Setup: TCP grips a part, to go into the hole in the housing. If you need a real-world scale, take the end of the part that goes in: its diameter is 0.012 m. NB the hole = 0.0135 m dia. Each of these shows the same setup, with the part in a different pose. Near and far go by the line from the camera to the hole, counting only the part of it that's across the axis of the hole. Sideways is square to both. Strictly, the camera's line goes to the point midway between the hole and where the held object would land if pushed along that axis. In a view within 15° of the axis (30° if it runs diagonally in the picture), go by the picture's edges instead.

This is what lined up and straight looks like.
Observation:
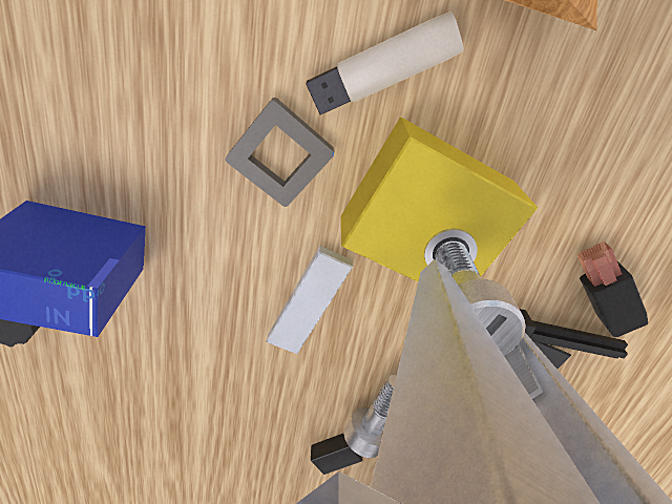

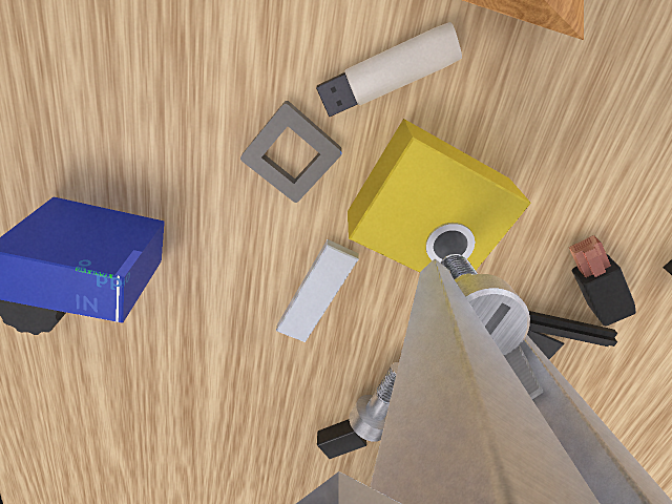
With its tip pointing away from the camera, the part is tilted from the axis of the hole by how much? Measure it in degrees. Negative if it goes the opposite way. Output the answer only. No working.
10
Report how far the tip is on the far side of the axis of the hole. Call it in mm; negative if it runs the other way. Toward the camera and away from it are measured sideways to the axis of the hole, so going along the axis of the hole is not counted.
1.0
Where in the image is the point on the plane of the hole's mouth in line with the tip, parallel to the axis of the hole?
[446, 249]
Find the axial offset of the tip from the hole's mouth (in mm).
13.8 mm

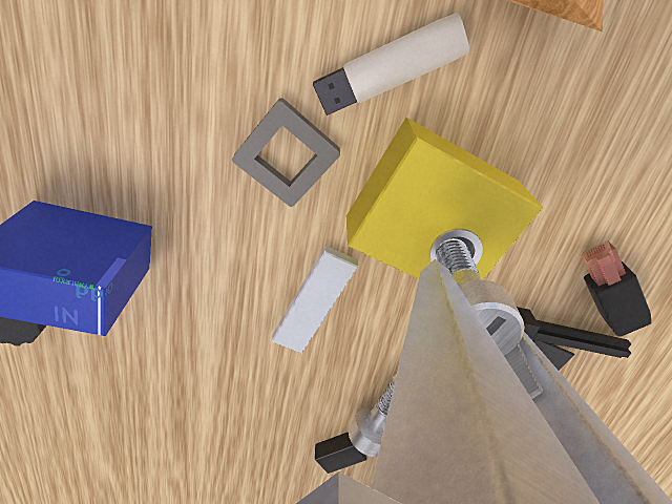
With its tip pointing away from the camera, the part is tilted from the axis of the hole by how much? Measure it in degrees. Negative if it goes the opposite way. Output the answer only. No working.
-2
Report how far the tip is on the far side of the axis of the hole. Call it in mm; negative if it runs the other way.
-2.4
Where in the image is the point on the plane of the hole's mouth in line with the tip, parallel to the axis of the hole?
[450, 249]
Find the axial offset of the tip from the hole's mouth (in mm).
1.6 mm

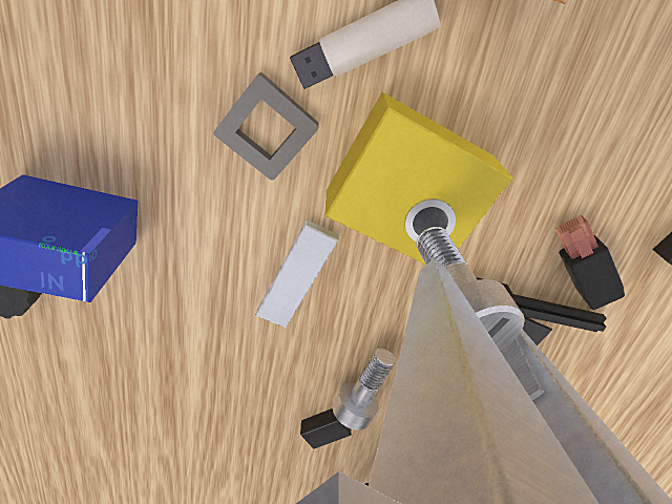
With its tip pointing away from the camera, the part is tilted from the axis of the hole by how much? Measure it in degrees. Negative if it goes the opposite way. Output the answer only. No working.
-14
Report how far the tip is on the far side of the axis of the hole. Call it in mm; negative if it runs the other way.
-1.0
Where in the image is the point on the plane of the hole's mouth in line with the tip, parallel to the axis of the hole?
[425, 222]
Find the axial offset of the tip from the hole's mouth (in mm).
13.2 mm

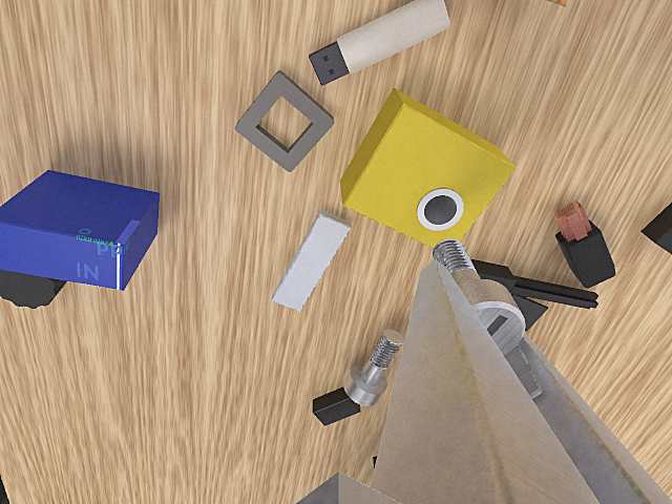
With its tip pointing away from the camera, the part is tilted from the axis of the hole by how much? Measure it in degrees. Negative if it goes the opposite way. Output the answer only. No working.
0
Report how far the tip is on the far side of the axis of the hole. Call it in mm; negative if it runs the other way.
1.3
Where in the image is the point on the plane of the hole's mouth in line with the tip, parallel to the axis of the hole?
[432, 217]
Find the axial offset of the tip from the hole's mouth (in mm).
26.9 mm

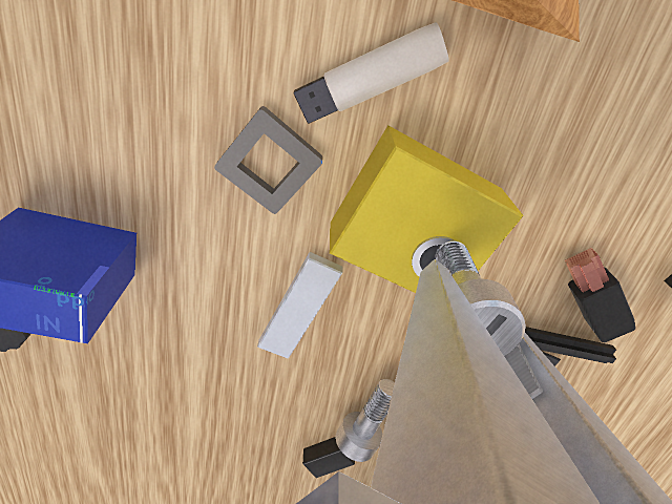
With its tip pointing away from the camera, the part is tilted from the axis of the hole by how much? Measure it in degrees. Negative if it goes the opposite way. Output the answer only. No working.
0
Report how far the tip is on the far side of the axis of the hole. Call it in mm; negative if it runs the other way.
-1.0
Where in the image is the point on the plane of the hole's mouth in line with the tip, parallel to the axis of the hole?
[450, 253]
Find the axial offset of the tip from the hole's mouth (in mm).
0.7 mm

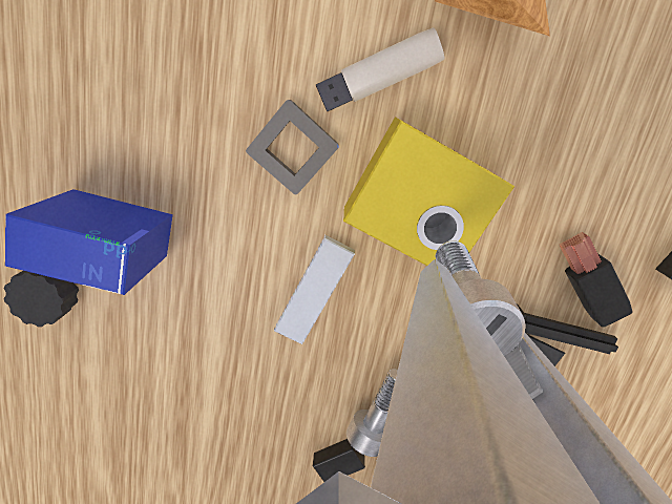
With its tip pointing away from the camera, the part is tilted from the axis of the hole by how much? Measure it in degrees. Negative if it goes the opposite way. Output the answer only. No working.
-10
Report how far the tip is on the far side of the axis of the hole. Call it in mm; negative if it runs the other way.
1.9
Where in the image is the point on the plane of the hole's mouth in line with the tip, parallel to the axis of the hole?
[439, 234]
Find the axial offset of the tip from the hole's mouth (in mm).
24.6 mm
